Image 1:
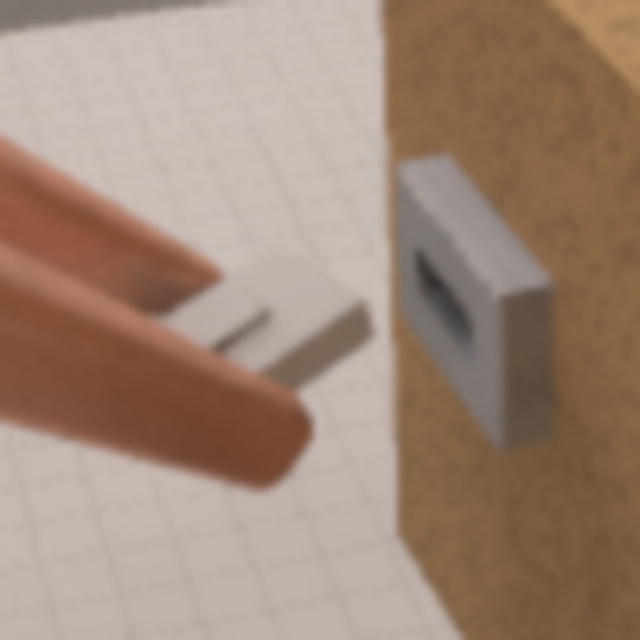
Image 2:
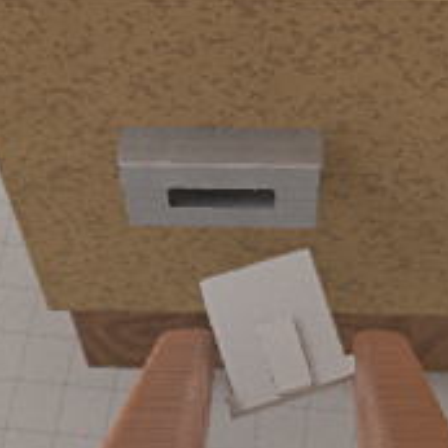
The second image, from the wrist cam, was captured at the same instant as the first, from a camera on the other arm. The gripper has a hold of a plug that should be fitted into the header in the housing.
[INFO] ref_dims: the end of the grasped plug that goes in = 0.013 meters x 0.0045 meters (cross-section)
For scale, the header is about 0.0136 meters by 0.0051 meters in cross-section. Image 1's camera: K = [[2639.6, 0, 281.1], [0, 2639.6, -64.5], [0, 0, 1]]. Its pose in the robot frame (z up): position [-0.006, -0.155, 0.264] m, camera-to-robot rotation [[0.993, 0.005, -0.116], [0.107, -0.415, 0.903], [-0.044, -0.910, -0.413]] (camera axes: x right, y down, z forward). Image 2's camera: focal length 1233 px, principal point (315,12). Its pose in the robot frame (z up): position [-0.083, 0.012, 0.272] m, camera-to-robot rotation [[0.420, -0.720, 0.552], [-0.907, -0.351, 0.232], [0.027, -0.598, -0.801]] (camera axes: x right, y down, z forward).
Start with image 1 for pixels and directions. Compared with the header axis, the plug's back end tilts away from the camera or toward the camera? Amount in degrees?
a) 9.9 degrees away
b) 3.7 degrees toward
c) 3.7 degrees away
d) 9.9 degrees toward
d
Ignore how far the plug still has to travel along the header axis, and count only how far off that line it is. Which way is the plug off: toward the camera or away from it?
Toward the camera, 8 mm.
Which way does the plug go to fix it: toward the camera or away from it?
Away from the camera, 8 mm.
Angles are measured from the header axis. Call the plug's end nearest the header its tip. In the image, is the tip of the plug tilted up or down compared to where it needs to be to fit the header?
up
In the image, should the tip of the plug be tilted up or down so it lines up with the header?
down
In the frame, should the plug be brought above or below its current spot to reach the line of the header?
Below
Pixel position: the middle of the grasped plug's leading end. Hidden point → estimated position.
(325,289)
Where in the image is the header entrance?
(444,304)
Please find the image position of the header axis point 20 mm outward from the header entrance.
(236,351)
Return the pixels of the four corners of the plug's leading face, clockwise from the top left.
(275,242), (367,297), (377,338), (286,282)
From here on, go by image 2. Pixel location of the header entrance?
(221,198)
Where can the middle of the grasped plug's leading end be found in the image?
(254,268)
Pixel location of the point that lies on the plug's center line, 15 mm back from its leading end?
(294,396)
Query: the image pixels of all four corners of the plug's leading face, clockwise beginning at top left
(199,280), (309,246), (307,256), (200,289)
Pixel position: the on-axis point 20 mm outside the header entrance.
(213,351)
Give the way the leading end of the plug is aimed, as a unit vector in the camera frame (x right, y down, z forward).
[-0.32, -0.86, 0.40]
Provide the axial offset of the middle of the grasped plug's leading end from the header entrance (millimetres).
13 mm
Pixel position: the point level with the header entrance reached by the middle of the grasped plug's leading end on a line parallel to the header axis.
(257,169)
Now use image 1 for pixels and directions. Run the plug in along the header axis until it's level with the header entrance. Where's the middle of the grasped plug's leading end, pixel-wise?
(462,260)
